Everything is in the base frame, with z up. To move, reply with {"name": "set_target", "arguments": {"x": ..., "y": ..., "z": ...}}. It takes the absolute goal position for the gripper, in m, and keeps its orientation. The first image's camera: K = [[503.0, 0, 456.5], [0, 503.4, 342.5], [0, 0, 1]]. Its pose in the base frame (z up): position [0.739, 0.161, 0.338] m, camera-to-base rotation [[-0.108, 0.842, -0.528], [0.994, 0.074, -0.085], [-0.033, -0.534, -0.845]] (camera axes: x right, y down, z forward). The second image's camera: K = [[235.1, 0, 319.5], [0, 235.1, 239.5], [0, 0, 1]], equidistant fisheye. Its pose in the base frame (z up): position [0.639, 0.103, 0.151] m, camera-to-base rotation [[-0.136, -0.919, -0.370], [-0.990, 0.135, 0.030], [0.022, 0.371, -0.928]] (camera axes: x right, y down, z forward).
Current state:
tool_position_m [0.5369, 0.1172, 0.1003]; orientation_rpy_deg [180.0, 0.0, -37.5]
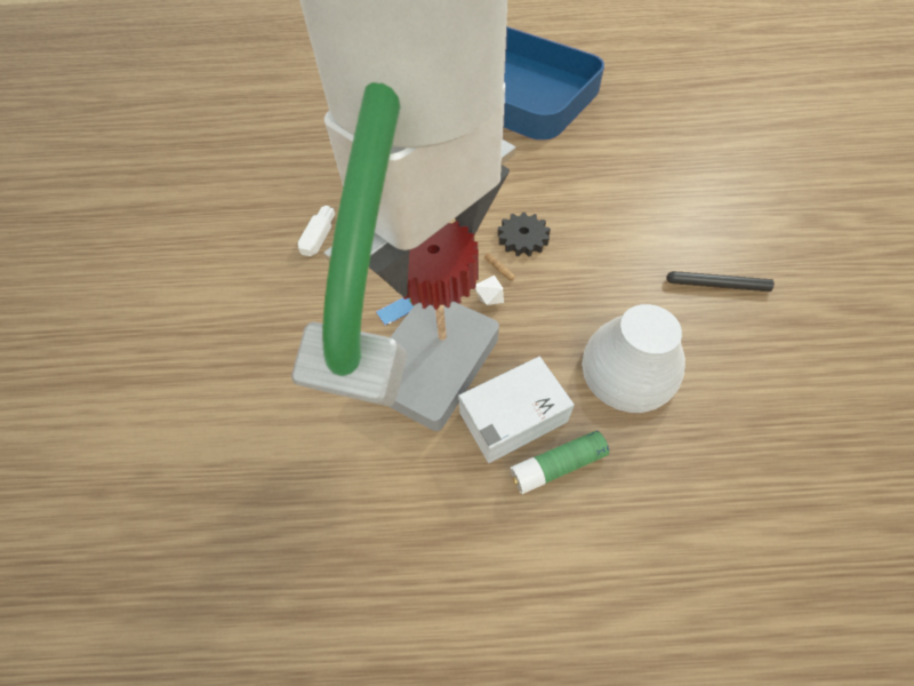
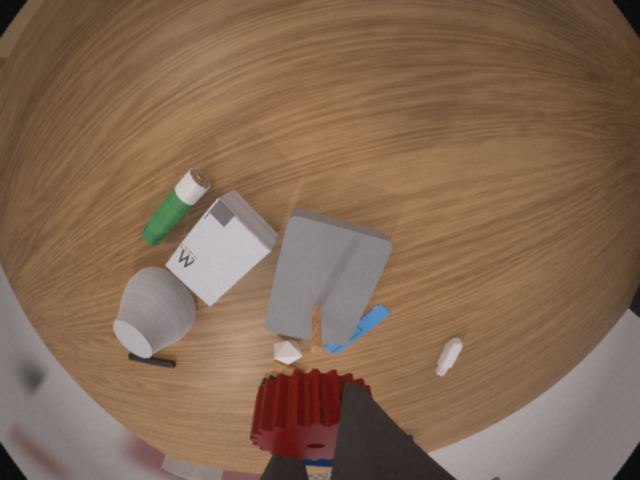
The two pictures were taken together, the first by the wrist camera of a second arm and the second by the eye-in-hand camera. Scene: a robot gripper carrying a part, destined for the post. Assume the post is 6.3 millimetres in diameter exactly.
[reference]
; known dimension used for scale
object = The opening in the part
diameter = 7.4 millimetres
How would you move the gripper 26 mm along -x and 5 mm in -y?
{"name": "set_target", "arguments": {"x": 0.5109, "y": 0.1122, "z": 0.1003}}
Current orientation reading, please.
[180.0, 0.0, -37.5]
